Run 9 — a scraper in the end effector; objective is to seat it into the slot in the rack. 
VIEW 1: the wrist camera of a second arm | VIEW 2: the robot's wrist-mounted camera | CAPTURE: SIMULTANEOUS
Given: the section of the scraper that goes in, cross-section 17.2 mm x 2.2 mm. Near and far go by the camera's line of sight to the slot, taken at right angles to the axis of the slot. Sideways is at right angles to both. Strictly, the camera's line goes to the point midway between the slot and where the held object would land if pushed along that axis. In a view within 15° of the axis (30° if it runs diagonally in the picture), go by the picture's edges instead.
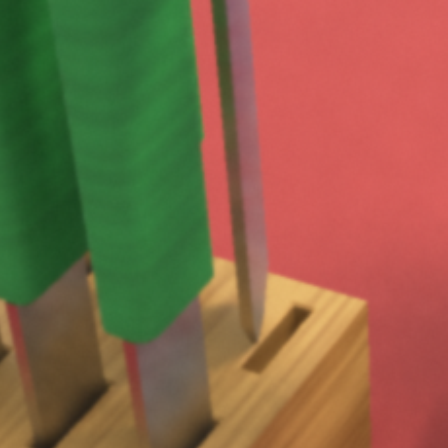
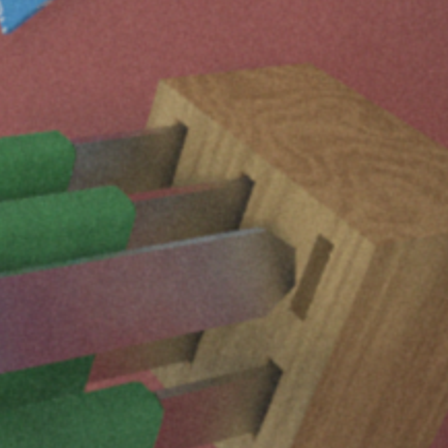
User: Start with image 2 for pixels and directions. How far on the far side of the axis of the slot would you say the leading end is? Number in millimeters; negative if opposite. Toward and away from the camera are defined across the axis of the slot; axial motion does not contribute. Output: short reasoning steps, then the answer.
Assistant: Image 2: leading end at [293, 265], slot at [308, 278]
Image 1: leading end at [257, 330], slot at [276, 336]
Let g be the gap along the axis, d the offset away from image 2's camera, and s the offset downward in image 2
s ≈ -2.8 mm
In image 2 it looks 1.8 mm out along the axis: 0.72 g + 0.69 d + 0.01 s = 1.8
In image 1 it looks -3.2 mm across the axis (right is positive): -0.96 d + 0.27 s = -3.2
Solving: g = 0.1 mm, d = 2.5 mm
Answer: 2.5
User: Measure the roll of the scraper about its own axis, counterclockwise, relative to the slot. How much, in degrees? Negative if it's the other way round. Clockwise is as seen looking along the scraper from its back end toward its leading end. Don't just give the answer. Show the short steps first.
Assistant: Across its leading end, its midline runs from [293, 284] to [294, 247]
Matched to the slot, that would run from [288, 280] to [299, 250]
So it's rolled about 21° counterclockwise
Answer: 21
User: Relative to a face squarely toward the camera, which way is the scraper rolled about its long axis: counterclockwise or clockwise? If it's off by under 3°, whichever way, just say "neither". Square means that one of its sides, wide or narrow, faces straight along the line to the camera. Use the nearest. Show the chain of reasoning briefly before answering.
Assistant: Across its leading end, its midline runs from [293, 284] to [294, 247]
Square to the camera, that would run from [300, 285] to [287, 246]
So it's rolled about 26° clockwise
Answer: clockwise
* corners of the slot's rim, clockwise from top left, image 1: [293, 303], [312, 308], [259, 372], [239, 365]
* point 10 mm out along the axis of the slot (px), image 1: [273, 290]
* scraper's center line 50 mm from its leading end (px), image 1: [236, 75]
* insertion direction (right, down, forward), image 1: [0.04, 0.76, 0.65]
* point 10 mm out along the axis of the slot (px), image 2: [268, 286]
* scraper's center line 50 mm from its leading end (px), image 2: [78, 307]
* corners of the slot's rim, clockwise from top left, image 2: [316, 232], [332, 245], [301, 322], [286, 309]
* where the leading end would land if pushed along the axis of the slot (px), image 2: [294, 265]
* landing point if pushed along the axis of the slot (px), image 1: [257, 330]
